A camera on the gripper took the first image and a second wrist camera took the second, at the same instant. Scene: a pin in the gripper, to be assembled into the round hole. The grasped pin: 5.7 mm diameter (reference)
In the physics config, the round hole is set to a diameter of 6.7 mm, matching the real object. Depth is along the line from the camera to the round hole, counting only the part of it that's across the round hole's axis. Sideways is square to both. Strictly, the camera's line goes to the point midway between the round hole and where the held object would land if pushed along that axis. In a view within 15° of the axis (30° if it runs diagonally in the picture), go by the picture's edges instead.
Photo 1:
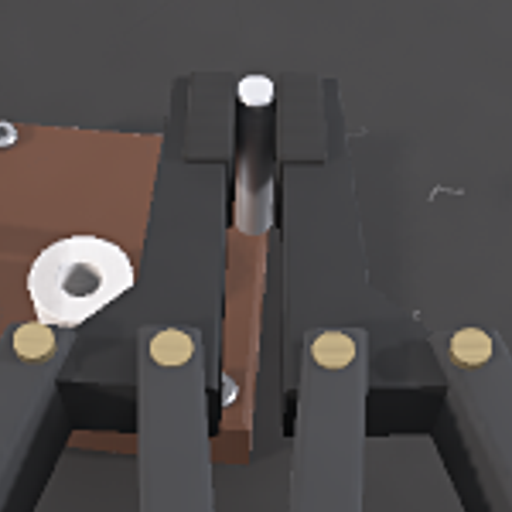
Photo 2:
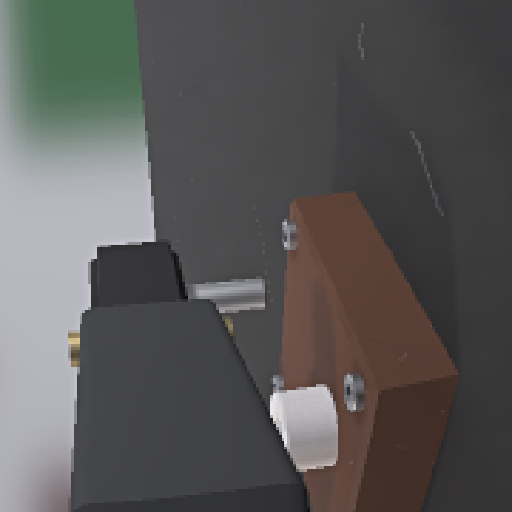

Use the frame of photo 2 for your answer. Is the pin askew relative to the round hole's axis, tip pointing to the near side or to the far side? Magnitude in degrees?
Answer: 0°
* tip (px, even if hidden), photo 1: (253, 222)
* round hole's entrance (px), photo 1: (80, 277)
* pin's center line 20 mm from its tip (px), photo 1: (255, 140)
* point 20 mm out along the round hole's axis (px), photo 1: (62, 198)
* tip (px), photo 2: (263, 292)
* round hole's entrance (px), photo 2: (277, 432)
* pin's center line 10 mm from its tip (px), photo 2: (210, 298)
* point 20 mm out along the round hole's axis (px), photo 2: (174, 445)
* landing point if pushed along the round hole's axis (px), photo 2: (272, 291)
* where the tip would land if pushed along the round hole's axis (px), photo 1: (253, 228)
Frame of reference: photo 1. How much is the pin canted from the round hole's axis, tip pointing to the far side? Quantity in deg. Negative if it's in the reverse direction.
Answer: 0
